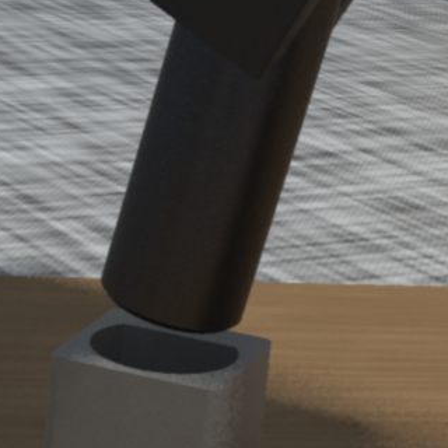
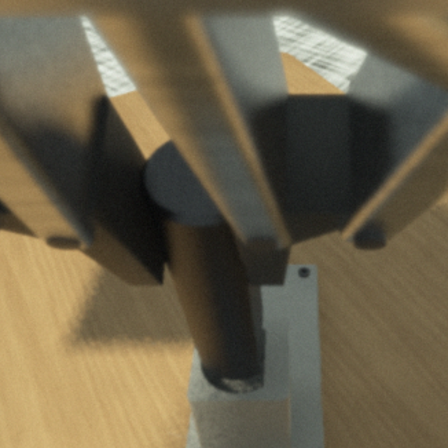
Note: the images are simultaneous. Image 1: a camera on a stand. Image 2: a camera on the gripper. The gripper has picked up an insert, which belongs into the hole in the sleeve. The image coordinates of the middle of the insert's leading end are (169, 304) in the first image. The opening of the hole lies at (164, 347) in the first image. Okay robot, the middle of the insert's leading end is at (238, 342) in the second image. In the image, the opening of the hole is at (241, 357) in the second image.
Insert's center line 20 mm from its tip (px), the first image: (205, 184)
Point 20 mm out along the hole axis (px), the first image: (176, 222)
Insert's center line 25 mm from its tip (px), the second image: (229, 297)
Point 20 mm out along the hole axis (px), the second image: (235, 312)
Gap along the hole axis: 7.1 mm
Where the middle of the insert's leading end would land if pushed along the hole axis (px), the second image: (240, 357)
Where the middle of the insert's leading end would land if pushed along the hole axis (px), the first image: (165, 347)
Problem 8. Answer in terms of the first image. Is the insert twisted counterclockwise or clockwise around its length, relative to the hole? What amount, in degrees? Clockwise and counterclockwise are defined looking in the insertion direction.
1 deg clockwise
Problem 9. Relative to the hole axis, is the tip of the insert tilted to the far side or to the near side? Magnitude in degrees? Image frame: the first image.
3 deg to the far side
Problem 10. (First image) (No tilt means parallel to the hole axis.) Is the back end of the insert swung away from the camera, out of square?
No
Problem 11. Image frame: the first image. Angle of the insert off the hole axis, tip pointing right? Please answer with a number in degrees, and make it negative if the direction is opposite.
-10
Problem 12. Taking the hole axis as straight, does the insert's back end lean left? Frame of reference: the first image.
No
